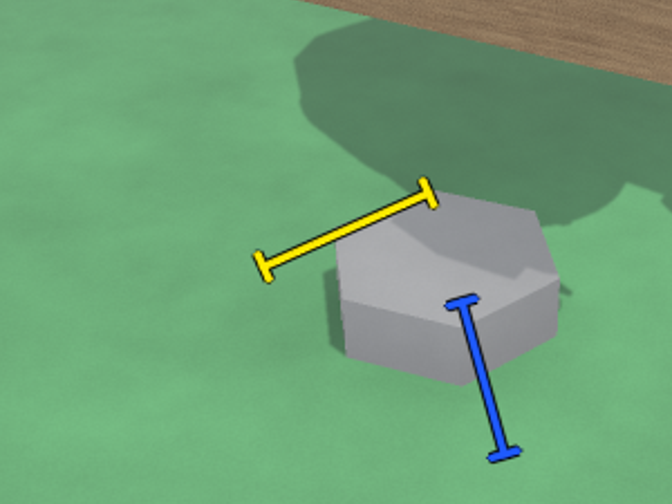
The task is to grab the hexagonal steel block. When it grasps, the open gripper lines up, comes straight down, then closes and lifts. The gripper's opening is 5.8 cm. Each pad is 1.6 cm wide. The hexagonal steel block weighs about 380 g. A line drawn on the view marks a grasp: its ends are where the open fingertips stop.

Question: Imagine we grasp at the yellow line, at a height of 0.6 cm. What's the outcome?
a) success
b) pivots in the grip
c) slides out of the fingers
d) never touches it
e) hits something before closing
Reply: d
